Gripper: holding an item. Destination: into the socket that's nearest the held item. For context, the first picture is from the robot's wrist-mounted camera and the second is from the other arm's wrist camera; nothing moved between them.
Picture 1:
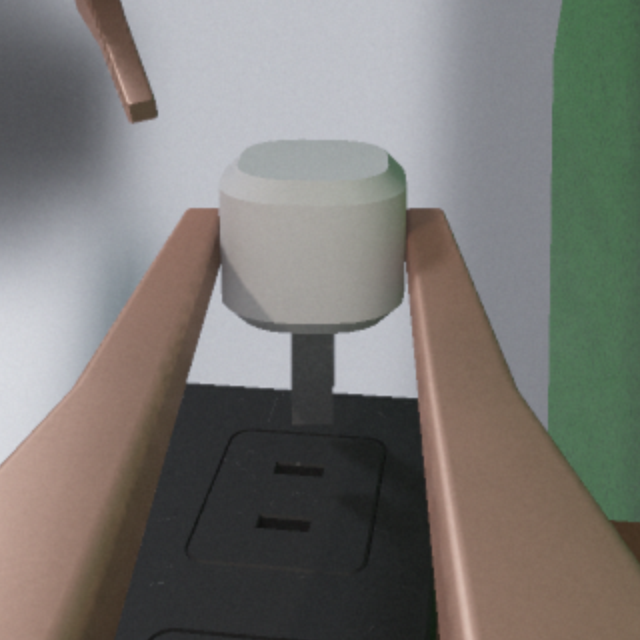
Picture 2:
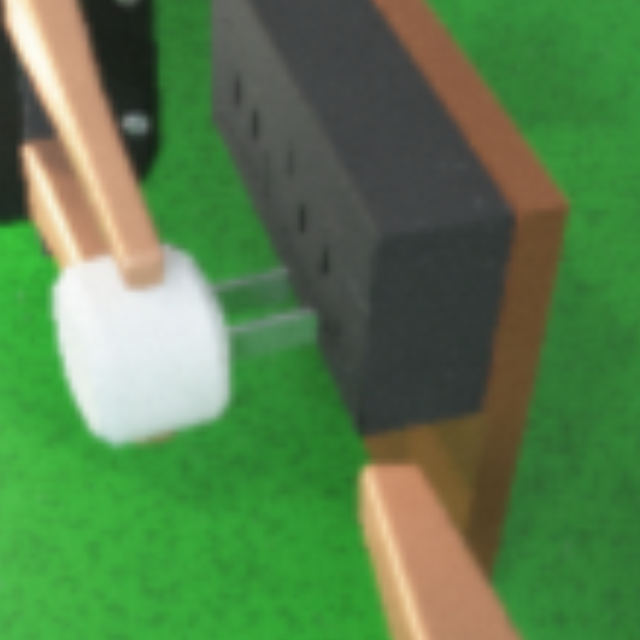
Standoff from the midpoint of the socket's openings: 6.7 mm
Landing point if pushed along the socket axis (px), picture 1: (314, 440)
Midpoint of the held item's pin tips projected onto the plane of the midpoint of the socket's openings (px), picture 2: (338, 297)
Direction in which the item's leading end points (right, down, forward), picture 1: [-0.01, 0.96, 0.26]
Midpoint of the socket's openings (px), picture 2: (313, 242)

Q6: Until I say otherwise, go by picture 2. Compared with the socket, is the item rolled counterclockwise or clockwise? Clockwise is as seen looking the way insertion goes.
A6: Counterclockwise

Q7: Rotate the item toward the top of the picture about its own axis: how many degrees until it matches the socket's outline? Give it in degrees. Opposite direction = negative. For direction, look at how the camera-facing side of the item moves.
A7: -7

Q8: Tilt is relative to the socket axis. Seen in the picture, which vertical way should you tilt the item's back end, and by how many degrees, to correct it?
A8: Up, 3°

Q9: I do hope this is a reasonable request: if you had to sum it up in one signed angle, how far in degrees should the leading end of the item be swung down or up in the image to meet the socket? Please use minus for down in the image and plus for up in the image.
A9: -3°

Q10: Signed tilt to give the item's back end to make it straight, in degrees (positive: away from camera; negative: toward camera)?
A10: +4°

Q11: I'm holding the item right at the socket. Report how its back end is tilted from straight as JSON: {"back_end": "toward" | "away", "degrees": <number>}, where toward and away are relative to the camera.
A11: {"back_end": "toward", "degrees": 4}
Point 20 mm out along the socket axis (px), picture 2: (206, 261)
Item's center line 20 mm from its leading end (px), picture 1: (314, 288)
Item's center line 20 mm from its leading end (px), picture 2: (193, 330)

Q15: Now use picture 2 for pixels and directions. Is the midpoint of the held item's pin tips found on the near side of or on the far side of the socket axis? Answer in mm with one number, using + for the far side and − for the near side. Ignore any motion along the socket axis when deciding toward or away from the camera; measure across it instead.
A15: -9.7
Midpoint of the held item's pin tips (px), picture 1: (314, 404)
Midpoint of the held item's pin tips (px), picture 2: (301, 303)

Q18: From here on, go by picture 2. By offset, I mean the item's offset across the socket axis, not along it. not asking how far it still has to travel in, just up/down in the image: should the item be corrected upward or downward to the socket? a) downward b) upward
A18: b

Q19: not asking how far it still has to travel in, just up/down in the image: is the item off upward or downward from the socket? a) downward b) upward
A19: a
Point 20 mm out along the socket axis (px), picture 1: (289, 378)
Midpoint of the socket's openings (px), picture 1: (292, 494)

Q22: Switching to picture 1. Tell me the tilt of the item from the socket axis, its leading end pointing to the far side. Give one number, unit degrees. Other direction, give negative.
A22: -5

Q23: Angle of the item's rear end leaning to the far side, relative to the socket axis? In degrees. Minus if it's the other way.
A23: +5
